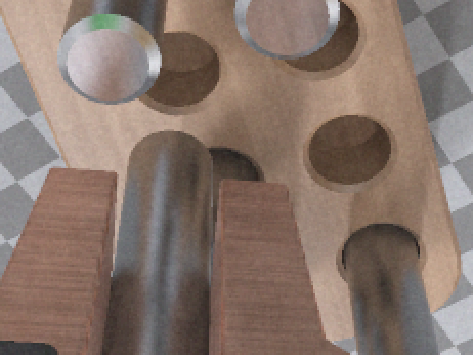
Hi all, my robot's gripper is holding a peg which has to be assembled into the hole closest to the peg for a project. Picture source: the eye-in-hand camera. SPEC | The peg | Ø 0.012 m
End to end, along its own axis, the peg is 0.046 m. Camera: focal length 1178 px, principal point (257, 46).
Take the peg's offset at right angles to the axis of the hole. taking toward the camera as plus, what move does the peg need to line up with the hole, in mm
+6 mm
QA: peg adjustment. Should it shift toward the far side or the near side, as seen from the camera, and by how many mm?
Near side, 6 mm
